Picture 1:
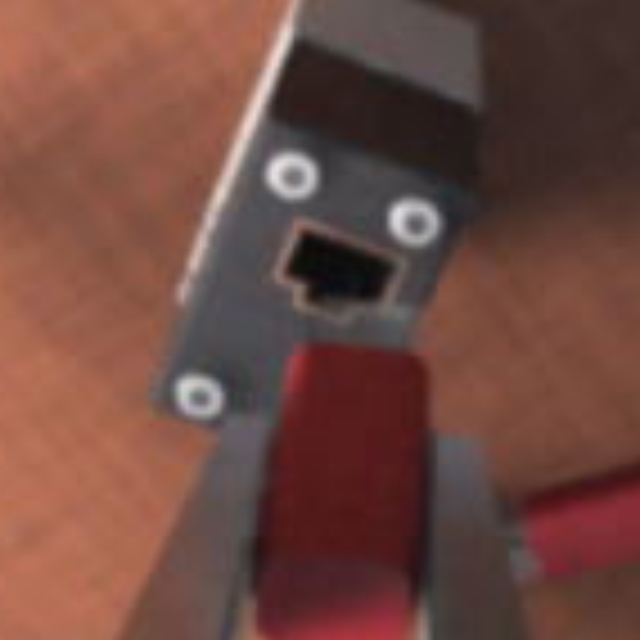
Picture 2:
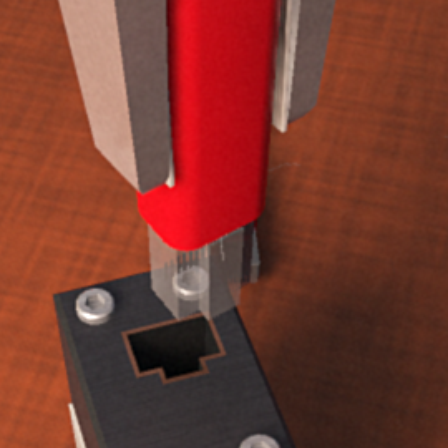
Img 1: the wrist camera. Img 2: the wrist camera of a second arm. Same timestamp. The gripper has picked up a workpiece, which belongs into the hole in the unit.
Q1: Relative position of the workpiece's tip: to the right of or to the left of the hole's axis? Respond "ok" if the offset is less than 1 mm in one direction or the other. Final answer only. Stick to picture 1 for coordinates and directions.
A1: right

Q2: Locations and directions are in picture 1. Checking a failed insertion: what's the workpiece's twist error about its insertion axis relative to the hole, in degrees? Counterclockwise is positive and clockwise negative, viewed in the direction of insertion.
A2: 16°

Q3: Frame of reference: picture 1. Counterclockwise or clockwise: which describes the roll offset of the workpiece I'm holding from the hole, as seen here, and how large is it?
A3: Counterclockwise, 16°.

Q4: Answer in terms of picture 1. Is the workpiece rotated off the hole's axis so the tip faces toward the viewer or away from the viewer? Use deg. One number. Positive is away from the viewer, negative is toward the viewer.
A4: 0

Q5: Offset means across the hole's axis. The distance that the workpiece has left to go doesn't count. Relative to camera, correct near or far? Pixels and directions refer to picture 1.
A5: Near

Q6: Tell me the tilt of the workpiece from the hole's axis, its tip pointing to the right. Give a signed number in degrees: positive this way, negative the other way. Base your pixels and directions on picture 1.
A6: 1
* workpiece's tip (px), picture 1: (367, 327)
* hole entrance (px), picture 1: (340, 269)
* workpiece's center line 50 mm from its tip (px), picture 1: (335, 583)
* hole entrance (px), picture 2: (173, 343)
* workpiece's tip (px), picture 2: (201, 286)
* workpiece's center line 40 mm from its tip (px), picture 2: (201, 32)
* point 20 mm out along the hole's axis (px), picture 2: (171, 249)
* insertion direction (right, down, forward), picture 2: [0.03, 0.50, 0.87]
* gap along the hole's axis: 11.6 mm
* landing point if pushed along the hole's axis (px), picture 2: (200, 338)
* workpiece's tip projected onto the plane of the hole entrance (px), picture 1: (371, 283)
